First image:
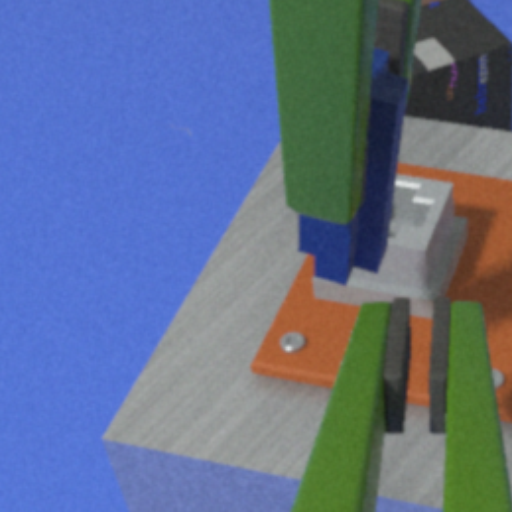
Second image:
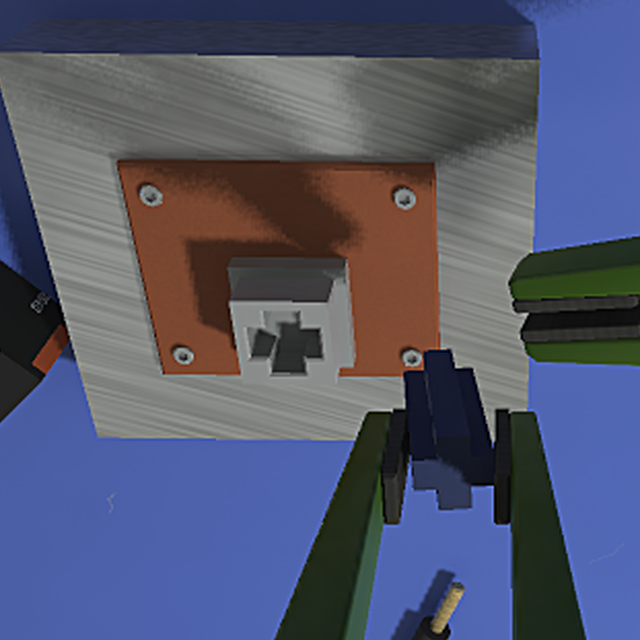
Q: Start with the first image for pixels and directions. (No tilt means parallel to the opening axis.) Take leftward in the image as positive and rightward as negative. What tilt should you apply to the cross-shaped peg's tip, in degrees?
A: -7°

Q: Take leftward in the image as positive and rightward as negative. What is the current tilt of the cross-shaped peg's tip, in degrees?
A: 7°

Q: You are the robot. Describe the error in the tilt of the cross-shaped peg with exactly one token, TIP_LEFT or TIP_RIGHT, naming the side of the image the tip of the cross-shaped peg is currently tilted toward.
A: TIP_LEFT

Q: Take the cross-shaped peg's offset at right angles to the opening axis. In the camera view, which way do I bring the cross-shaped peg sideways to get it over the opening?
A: To the right

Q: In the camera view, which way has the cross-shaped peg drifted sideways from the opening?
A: To the left

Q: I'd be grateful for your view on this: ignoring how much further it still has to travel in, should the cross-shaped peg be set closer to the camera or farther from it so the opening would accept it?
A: farther

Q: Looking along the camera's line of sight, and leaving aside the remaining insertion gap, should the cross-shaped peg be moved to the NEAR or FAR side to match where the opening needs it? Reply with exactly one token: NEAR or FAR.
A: FAR

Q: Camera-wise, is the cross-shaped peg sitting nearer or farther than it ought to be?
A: nearer

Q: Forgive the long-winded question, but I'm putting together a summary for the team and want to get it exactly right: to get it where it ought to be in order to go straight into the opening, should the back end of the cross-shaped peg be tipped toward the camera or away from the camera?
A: Away

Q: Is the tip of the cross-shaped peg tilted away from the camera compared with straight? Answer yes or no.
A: yes

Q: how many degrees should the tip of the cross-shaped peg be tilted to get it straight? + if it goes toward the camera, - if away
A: +10°
